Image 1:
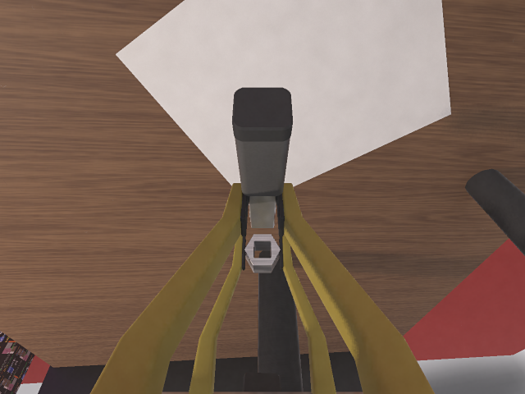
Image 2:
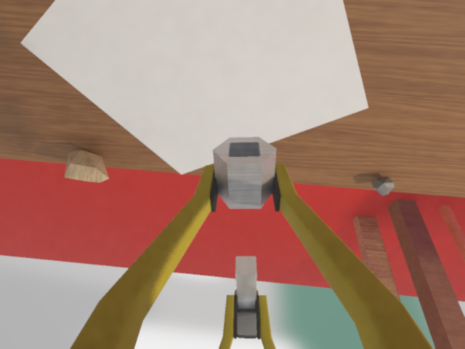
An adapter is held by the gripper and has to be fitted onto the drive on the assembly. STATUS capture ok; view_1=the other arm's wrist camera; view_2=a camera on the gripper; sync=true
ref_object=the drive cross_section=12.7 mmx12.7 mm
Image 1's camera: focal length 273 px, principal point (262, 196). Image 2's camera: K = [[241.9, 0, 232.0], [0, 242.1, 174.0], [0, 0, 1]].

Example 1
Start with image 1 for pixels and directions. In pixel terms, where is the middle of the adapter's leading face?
(262, 249)
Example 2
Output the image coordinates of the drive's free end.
(262, 217)
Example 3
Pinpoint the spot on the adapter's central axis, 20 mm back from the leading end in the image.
(262, 257)
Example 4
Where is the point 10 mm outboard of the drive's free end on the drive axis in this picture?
(262, 224)
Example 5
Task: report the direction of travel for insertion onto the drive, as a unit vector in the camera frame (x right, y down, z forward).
[0.00, -0.48, -0.88]
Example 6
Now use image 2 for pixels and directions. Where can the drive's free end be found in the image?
(246, 265)
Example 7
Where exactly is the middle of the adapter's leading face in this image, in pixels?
(244, 192)
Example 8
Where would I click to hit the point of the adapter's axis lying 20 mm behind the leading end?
(244, 156)
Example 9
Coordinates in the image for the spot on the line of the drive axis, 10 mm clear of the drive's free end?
(245, 254)
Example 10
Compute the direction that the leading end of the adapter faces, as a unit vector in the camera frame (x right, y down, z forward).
[0.04, 0.83, 0.56]
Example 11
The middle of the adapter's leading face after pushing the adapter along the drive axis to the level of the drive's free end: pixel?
(246, 265)
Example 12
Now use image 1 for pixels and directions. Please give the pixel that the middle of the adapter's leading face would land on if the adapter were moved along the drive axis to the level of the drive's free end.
(262, 217)
